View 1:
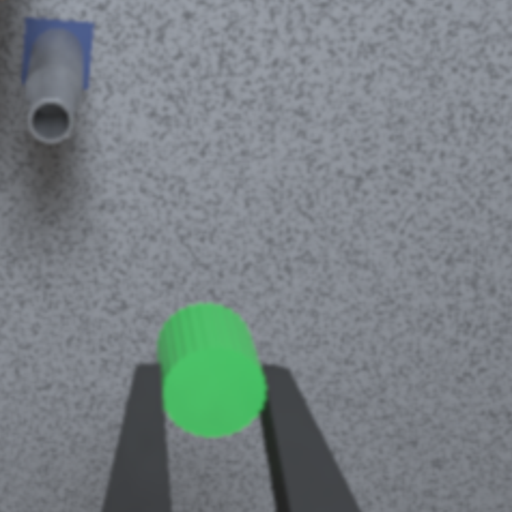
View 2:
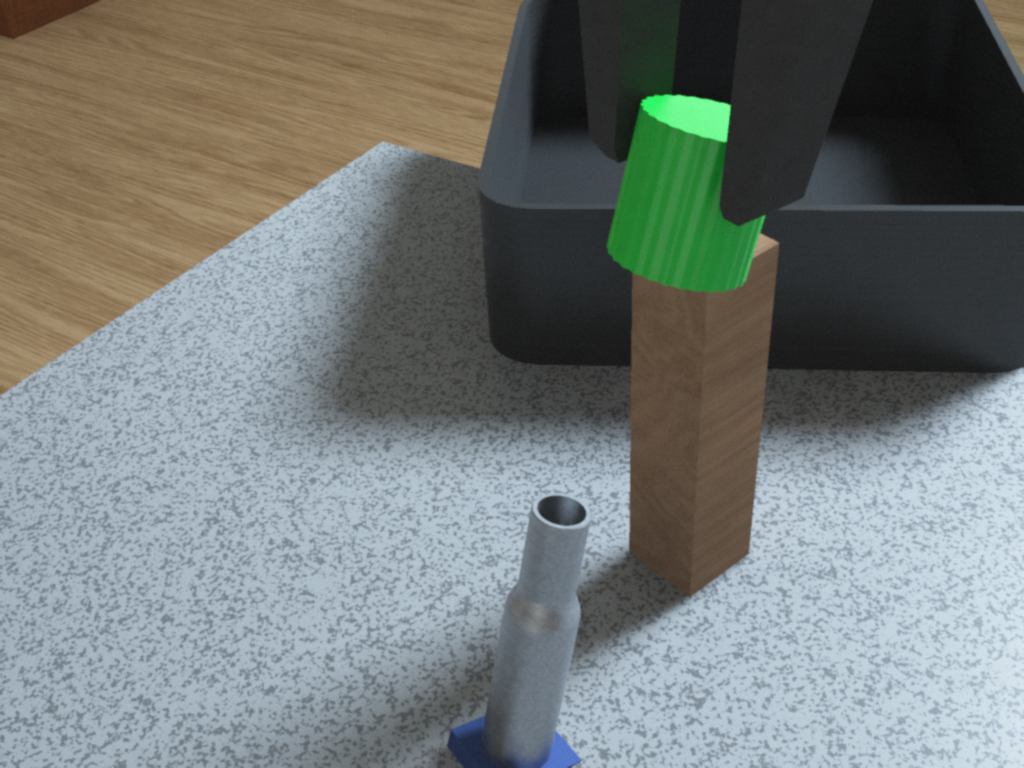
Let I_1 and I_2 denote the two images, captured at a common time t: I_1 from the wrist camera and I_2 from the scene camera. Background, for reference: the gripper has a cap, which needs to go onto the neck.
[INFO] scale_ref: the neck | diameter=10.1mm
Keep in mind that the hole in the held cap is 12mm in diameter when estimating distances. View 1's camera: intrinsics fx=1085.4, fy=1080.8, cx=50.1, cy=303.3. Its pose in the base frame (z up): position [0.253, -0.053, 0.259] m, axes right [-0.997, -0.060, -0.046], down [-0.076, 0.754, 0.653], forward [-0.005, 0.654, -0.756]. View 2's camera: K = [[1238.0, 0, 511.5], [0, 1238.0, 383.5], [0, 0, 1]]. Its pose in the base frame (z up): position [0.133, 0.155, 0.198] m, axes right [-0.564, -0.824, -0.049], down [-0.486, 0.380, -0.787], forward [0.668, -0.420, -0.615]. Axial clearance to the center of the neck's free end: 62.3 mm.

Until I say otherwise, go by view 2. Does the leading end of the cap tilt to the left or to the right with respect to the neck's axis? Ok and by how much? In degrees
left, 2°
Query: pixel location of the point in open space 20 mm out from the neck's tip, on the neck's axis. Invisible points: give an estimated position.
(581, 408)
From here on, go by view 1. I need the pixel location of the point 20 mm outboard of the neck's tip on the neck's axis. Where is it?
(47, 153)
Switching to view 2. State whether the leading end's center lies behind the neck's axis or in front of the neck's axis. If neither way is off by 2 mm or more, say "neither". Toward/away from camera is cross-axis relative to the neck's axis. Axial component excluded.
in front
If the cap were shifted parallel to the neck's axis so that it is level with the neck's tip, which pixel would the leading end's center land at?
(587, 658)
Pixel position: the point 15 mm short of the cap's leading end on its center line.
(709, 137)
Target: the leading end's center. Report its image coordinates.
(676, 261)
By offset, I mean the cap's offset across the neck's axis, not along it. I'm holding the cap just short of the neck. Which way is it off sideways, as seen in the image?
Right.
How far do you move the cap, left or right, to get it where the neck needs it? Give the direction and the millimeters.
8.4 mm left
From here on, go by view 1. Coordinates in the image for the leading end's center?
(203, 345)
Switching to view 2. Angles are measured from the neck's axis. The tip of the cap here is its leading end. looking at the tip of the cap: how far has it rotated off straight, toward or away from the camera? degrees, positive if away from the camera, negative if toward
-3°
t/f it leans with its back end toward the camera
false
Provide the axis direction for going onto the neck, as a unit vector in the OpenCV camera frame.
[-0.13, 0.85, 0.51]
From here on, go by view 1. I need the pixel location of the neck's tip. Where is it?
(50, 121)
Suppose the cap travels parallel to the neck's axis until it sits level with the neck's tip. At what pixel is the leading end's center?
(177, 206)
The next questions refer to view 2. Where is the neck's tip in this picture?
(561, 510)
